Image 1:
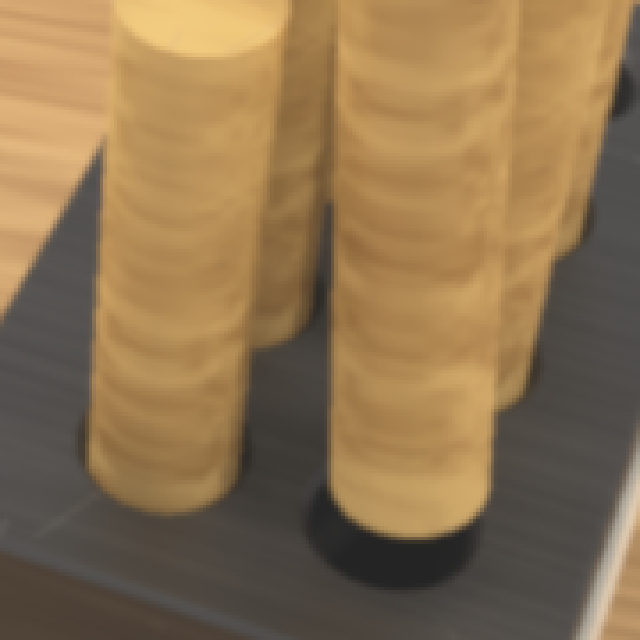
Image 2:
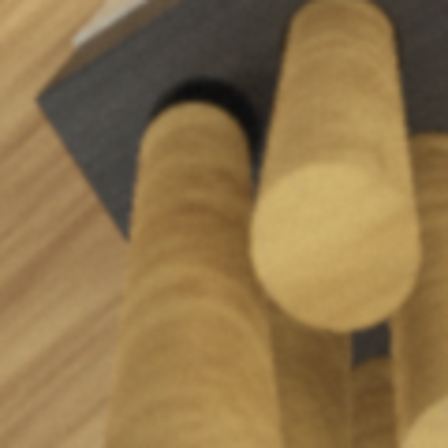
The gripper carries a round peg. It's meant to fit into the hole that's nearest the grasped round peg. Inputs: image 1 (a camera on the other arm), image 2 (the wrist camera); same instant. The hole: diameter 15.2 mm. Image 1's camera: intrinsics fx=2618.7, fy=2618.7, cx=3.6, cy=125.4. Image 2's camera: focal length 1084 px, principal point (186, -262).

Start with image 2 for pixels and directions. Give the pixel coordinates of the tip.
(194, 157)
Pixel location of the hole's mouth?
(206, 136)
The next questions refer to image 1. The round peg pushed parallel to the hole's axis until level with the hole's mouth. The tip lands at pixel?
(401, 521)
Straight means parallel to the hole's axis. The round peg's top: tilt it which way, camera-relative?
Toward the camera.
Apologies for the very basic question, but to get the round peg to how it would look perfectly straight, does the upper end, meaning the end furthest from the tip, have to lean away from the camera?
No
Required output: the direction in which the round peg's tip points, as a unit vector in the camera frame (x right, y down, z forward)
[0.06, 0.80, 0.59]
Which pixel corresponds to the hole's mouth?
(390, 518)
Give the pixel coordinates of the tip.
(409, 480)
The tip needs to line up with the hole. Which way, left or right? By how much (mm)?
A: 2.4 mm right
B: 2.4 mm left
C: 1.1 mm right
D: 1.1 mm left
D
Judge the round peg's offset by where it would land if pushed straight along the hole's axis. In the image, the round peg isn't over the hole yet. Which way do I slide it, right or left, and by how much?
Left, 1.1 mm
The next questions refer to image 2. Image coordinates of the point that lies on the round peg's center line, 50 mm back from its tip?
(193, 384)
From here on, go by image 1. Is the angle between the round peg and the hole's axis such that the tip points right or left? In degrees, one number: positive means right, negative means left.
6
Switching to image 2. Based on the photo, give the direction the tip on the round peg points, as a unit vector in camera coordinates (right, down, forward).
[0.01, -0.02, 1.00]
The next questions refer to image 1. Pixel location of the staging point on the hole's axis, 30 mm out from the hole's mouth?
(429, 300)
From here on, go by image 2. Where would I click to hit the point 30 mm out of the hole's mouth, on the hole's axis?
(171, 236)
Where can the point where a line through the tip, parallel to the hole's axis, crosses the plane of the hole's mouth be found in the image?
(200, 140)
